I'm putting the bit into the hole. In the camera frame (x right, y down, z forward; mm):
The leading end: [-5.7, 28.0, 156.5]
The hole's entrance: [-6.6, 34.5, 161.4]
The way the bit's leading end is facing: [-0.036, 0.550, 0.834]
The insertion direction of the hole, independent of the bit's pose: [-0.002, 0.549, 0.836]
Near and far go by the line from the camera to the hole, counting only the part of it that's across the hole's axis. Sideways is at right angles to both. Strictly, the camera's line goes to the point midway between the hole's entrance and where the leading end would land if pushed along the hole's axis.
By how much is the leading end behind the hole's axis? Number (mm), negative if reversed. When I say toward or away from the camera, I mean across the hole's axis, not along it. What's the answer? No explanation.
+3

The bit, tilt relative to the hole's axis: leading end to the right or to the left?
left

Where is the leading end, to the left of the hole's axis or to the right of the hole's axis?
right
